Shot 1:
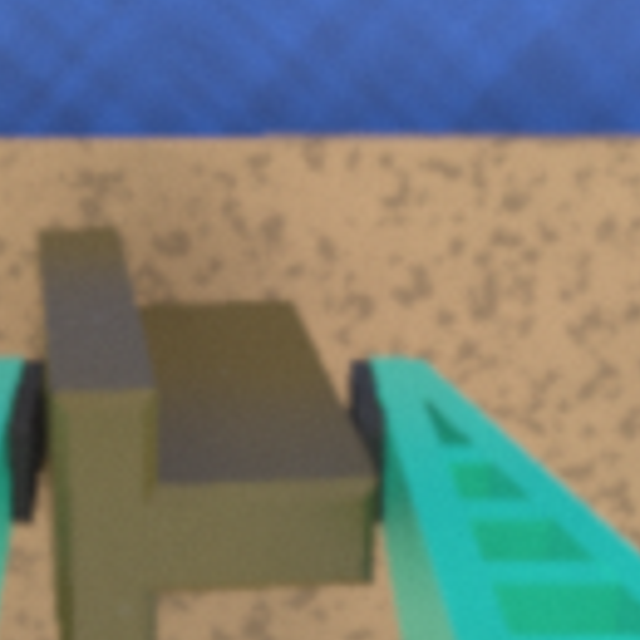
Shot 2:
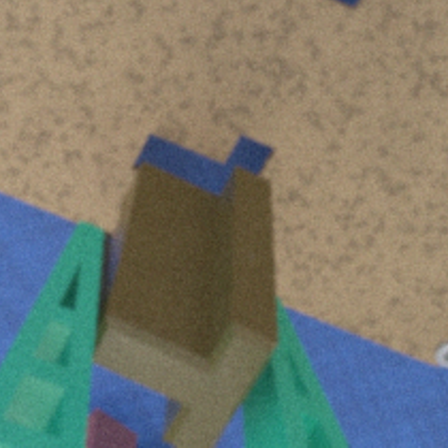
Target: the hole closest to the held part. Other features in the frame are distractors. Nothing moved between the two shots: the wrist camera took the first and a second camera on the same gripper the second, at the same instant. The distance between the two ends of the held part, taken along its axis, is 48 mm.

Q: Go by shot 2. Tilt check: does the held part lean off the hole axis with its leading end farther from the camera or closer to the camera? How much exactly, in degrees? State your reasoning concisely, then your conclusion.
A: Leading end at (189, 200)
30 mm back along its center line: (177, 297)
If it were straight, that would be at (188, 305)
The difference has a component of 7.9 px closer to the camera
At about 4.73 px/mm, that's 7.9 / 4.73 = 1.7 mm
Its tail end leans asin(1.7 / 30) = 3° that way, so its leading end points farther from the camera
Answer: farther, 3°

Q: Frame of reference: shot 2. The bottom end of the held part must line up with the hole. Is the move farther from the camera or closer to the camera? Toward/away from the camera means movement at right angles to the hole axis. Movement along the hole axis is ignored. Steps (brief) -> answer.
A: Shot 2: leading end at (189, 200), hole at (195, 173)
Shot 1: leading end at (166, 344), hole at (167, 358)
Let g be the gap along the axis, d the offset away from shot 2's camera, and s the offset to the right in shot 2
s ≈ -1.3 mm
In shot 2 it looks 5.4 mm out along the axis: 0.55 g + 0.83 d + 0.01 s = 5.4
In shot 1 it looks -1.4 mm out along the axis: 0.31 g - 0.86 d + 0.4 s = -1.4
Solving: g = 5.4 mm, d = 3.0 mm
Answer: closer

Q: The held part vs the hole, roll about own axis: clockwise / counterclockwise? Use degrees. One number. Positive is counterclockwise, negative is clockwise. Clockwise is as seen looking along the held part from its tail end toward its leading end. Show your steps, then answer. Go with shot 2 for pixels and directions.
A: Across its leading end, its midline runs from (139, 177) to (238, 223)
Matched to the hole, that would run from (139, 177) to (238, 223)
So it's rolled about 0°
Answer: 0

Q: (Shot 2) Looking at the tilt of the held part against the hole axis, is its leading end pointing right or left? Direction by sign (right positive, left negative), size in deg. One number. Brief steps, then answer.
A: Leading end at (189, 200)
30 mm back along its center line: (177, 297)
If it were straight, that would be at (188, 305)
The difference has a component of 11.4 px left
At about 5.78 px/mm, that's 11.4 / 5.78 = 2.0 mm
Its tail end leans asin(2.0 / 30) = 4° that way, so its leading end points right
Answer: +4
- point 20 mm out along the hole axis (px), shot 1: (167, 424)
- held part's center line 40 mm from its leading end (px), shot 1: (207, 503)
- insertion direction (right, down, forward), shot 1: [-0.02, -0.35, 0.94]
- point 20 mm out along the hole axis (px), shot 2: (195, 234)
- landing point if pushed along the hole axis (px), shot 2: (189, 185)
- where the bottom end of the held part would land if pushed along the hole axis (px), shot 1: (165, 328)

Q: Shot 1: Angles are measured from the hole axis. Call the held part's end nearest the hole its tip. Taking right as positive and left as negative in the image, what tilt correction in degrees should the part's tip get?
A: 5°
